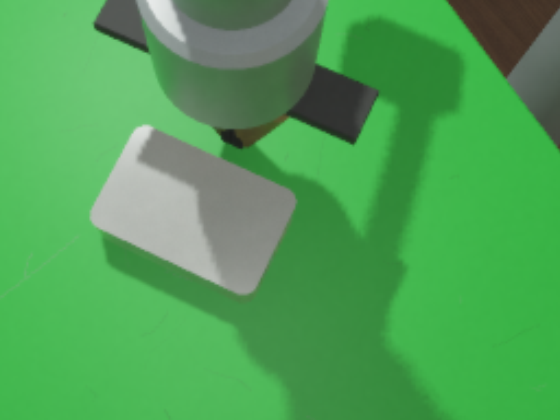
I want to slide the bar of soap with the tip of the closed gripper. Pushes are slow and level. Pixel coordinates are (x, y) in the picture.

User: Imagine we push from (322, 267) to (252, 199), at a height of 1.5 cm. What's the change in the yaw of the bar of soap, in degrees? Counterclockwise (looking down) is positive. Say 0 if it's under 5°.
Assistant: 17
